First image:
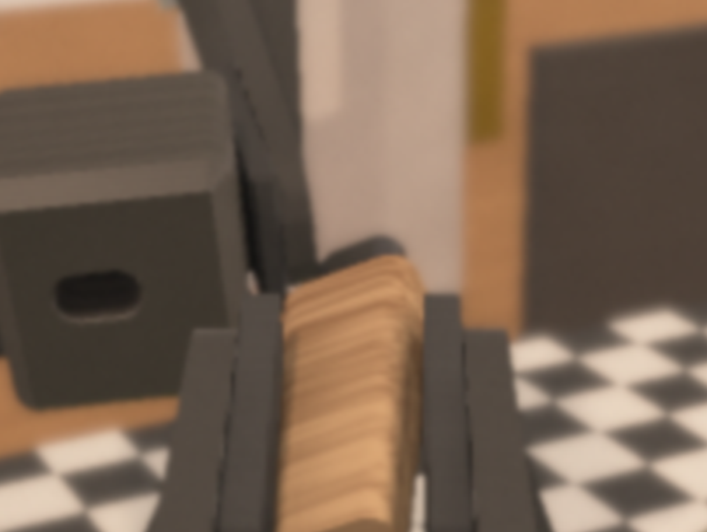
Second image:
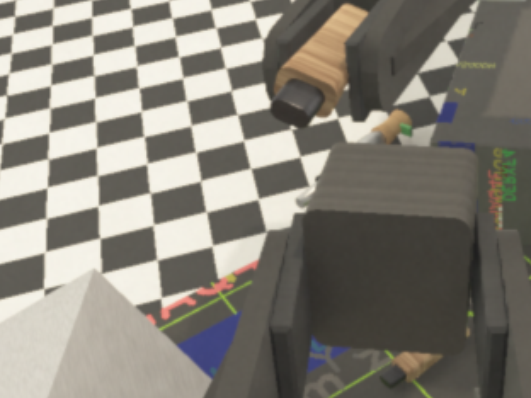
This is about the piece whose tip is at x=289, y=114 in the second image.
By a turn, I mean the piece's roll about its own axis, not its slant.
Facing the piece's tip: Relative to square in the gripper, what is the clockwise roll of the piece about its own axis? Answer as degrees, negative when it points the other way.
22

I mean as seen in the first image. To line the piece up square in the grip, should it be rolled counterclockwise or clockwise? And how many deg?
clockwise, 22°
